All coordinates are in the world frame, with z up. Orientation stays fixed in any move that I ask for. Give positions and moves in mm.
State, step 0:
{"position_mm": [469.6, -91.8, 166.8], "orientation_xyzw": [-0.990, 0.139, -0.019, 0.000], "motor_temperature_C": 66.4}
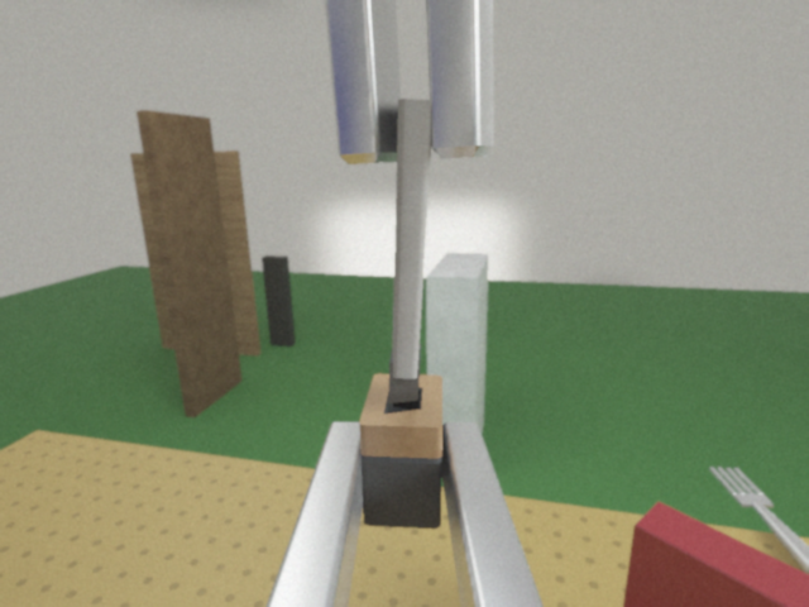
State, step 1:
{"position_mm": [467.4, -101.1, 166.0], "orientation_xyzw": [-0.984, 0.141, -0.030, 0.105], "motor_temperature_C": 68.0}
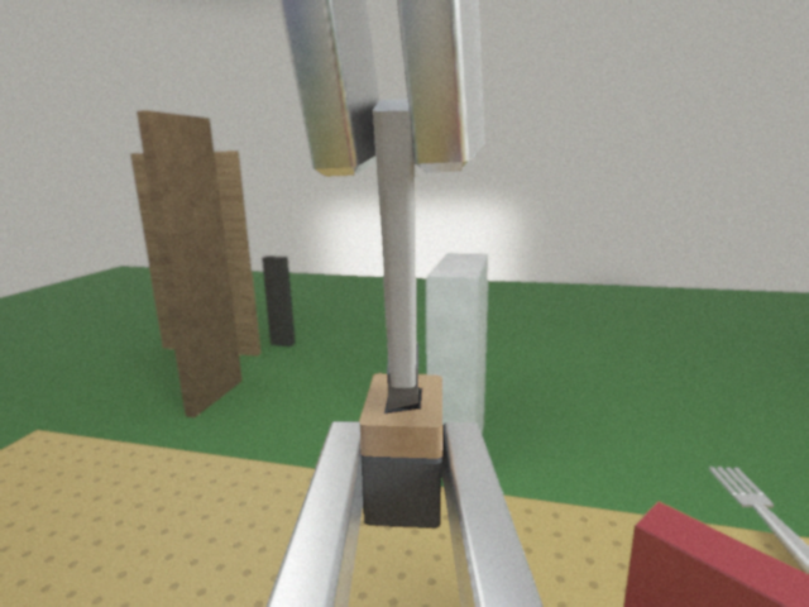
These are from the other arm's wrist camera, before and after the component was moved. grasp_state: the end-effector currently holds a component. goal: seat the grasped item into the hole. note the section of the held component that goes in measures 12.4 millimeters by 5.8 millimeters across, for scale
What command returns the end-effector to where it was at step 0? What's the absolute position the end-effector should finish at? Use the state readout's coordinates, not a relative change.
[469.6, -91.8, 166.8]
